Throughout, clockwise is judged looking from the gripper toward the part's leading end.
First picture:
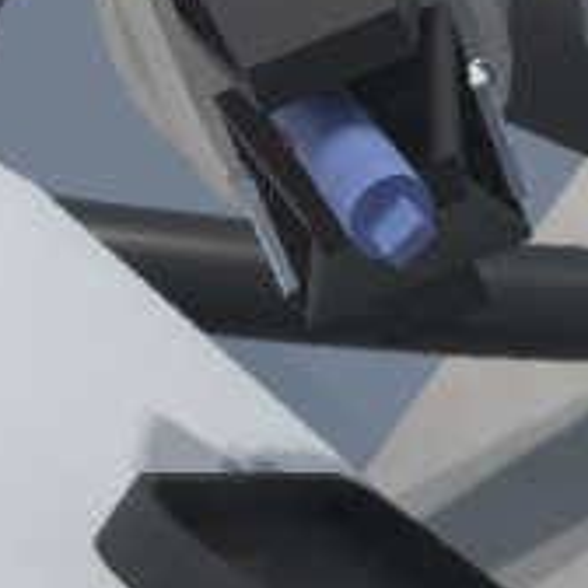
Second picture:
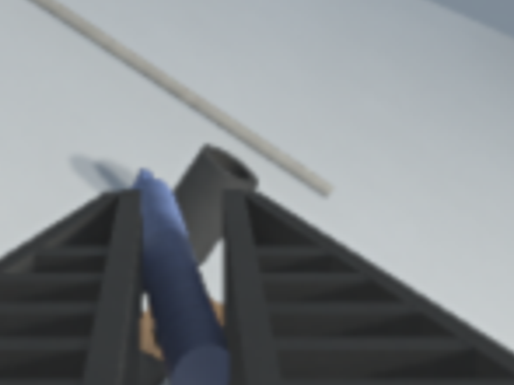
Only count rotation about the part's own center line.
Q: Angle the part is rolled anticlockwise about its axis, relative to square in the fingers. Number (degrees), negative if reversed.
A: -23
